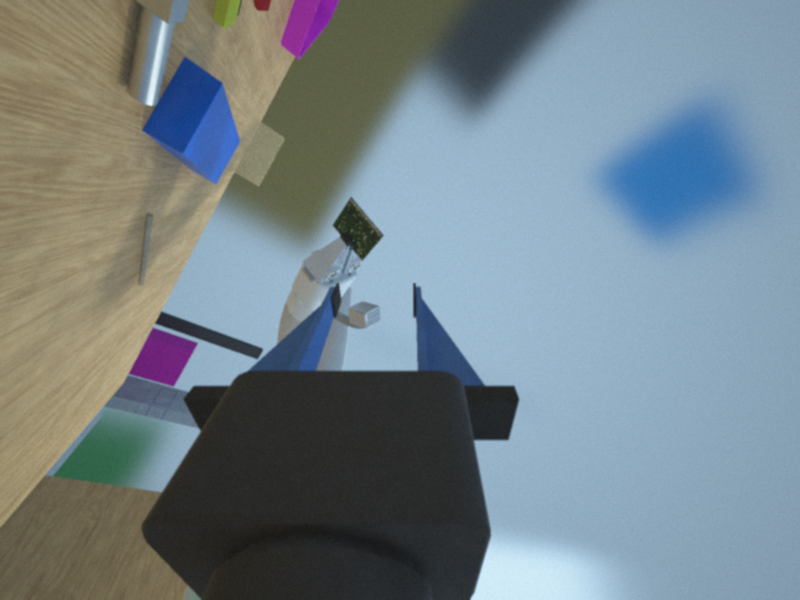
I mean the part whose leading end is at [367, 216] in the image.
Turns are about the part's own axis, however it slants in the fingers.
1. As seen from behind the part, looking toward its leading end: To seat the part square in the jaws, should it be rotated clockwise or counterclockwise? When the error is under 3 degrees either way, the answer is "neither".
counterclockwise

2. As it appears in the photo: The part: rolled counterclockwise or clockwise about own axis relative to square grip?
counterclockwise

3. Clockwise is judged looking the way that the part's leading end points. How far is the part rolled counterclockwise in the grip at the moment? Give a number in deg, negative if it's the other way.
-6.5
